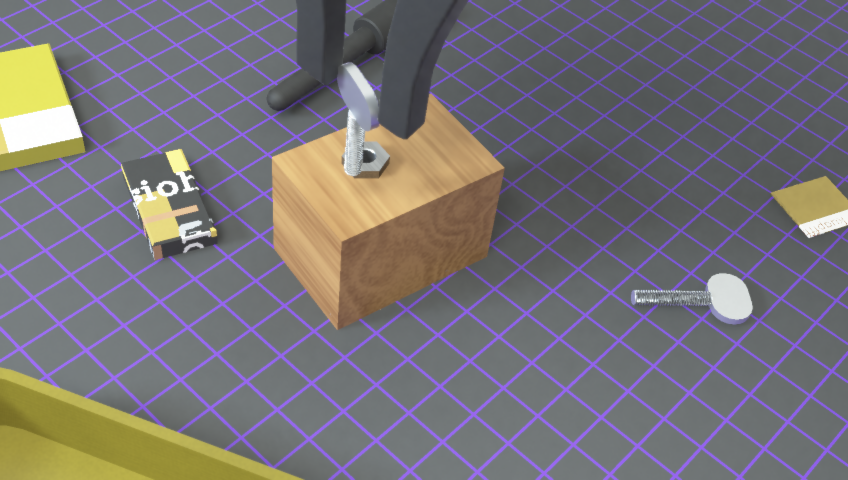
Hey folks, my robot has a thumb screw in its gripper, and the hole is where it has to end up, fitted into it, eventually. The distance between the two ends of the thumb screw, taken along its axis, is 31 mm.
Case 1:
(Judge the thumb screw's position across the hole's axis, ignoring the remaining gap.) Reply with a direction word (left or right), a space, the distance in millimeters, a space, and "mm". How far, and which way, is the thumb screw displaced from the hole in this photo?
left 2.8 mm
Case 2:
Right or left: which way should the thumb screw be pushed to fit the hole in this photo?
It should be pushed to the right.
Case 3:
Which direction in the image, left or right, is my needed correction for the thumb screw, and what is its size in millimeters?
Right, 2.8 mm
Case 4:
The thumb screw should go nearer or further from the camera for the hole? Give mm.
Further, 12.8 mm.
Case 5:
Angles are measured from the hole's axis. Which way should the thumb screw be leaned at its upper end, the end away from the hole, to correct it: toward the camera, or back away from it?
Back away from it
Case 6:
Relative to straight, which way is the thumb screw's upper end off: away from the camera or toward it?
Its upper end is off toward the camera.
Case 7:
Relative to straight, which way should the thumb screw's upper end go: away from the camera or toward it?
Its upper end should go away from the camera.
